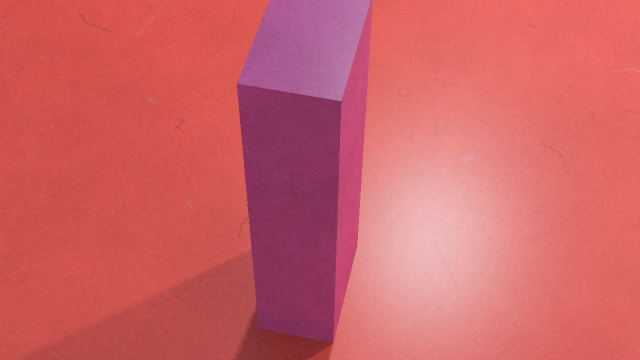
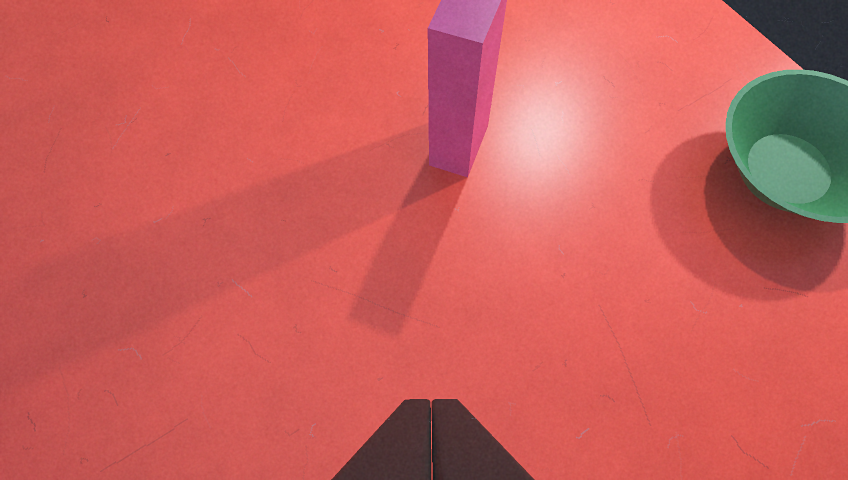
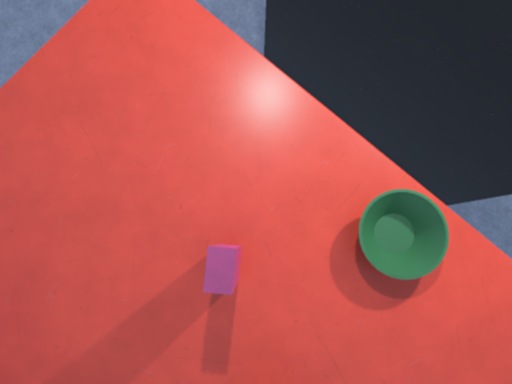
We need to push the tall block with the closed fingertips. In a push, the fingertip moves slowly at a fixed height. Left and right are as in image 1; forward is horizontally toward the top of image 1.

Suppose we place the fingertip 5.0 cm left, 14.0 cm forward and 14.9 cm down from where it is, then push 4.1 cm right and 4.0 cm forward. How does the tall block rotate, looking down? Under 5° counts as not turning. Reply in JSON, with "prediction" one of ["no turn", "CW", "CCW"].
{"prediction": "no turn"}
